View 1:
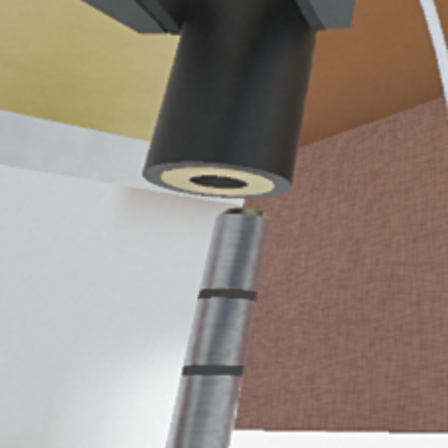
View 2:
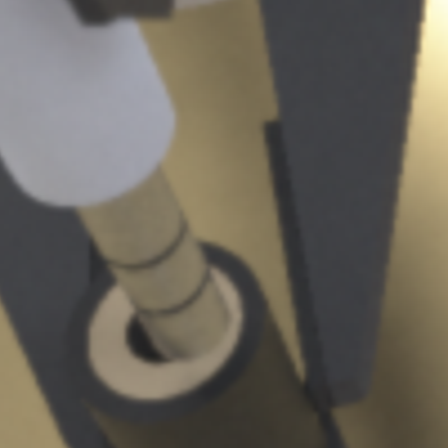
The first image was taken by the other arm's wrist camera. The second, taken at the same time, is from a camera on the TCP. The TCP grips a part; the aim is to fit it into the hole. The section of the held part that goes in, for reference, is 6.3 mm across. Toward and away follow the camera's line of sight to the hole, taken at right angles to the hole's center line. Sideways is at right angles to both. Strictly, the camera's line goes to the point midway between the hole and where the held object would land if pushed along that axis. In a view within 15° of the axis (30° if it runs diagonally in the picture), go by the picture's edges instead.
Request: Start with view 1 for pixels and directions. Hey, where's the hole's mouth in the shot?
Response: (219,182)

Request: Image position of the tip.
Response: (244,211)

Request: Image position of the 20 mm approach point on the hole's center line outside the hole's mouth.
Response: (176,371)

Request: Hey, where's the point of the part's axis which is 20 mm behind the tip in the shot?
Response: (206,402)

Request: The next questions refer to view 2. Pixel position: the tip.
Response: (193,330)

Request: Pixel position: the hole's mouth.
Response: (165,327)

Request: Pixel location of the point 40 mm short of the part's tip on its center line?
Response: (47,51)

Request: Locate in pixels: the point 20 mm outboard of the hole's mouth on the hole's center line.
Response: (100,208)

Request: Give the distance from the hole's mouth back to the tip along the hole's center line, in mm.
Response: 2.9 mm

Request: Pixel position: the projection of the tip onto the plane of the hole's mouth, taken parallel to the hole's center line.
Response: (202,345)

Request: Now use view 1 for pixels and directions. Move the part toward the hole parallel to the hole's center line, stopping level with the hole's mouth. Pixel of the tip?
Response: (249,187)

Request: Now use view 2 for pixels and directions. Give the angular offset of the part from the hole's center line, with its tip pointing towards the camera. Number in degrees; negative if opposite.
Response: 0

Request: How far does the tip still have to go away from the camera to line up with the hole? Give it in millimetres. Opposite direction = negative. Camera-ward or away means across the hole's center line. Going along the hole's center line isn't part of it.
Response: 3.3

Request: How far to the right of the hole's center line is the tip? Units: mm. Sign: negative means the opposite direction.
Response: 1.9

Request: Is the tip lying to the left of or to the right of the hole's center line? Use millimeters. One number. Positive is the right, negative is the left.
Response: 1.9

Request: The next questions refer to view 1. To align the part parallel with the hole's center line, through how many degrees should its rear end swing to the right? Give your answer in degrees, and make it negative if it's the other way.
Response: 0
